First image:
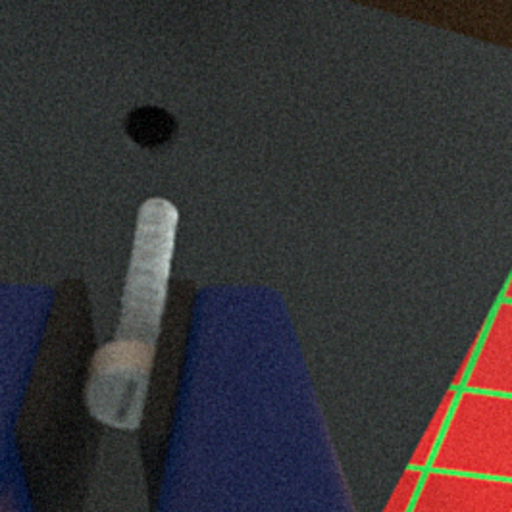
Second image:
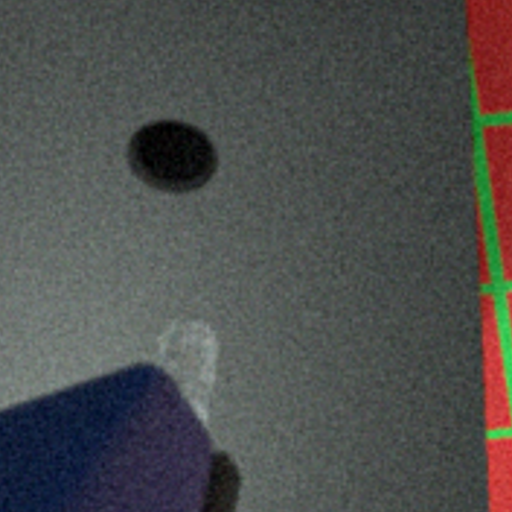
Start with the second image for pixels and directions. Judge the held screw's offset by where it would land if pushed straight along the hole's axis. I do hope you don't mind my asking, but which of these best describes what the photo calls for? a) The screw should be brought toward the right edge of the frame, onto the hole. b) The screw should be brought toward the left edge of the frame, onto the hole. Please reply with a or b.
b
